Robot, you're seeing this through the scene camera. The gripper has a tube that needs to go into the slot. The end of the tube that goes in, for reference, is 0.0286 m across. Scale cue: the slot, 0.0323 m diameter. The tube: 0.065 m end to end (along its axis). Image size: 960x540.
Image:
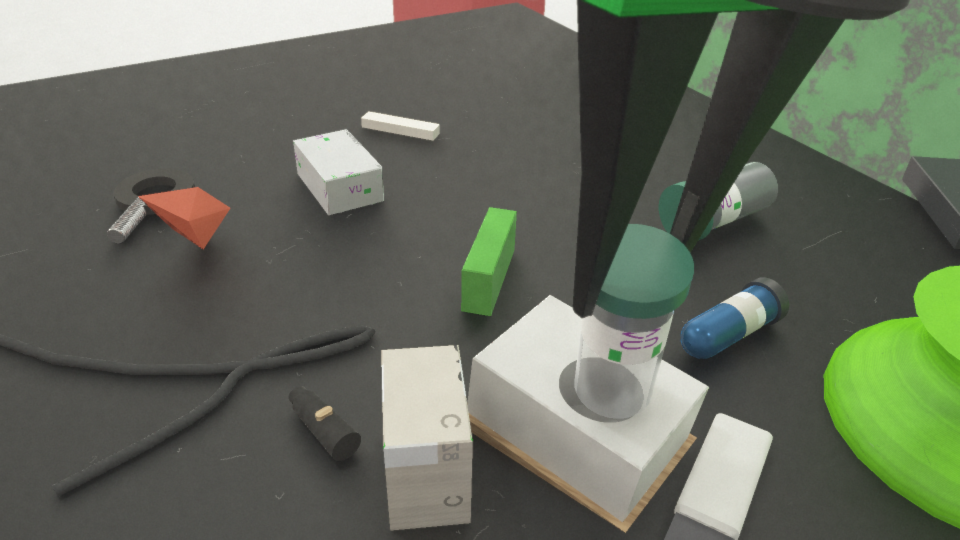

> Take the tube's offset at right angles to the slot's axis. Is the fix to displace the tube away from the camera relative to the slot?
Yes
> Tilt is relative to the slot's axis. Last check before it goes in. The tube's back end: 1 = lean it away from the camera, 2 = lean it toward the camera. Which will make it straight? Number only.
1
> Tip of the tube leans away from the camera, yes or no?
Yes
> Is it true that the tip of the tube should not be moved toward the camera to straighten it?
No
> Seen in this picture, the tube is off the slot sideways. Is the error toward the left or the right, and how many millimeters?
Toward the right, 4.0 mm
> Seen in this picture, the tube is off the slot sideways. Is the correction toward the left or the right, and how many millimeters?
Toward the left, 4.0 mm
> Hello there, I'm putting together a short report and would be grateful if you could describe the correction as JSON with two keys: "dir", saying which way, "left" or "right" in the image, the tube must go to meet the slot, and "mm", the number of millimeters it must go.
{"dir": "left", "mm": 4.0}
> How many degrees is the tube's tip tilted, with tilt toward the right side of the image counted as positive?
3.7°
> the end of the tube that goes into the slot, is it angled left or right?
right
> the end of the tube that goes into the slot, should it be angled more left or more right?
left
